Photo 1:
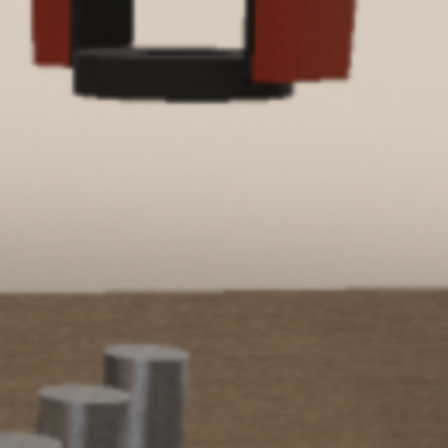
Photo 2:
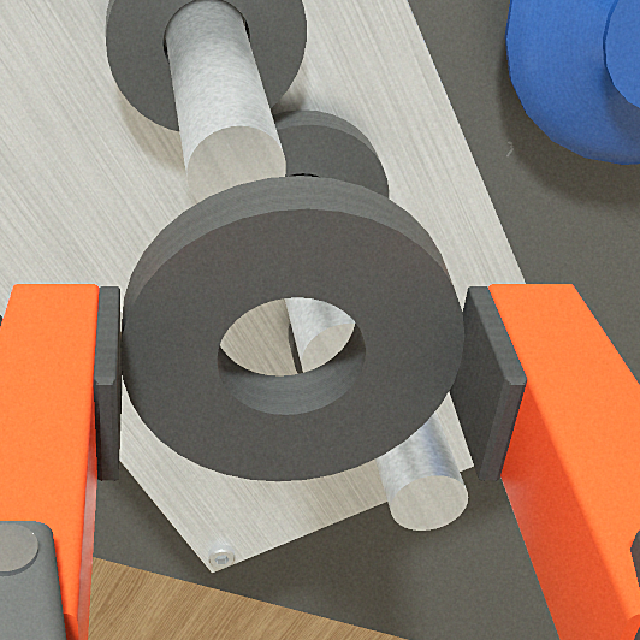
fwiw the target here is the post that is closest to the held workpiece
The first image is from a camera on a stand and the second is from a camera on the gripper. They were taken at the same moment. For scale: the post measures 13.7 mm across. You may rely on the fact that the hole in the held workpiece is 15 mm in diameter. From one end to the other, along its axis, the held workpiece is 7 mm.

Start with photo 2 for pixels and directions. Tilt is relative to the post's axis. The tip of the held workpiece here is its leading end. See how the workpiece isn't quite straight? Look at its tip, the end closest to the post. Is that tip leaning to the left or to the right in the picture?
Right
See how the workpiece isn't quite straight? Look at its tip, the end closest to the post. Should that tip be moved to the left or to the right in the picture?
Left
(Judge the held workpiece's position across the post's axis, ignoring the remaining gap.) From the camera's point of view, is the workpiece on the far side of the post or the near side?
The near side
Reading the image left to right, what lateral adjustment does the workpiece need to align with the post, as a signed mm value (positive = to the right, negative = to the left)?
-1.5 mm
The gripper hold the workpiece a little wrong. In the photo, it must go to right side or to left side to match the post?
Left side
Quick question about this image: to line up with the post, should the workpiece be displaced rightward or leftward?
It should be displaced leftward.
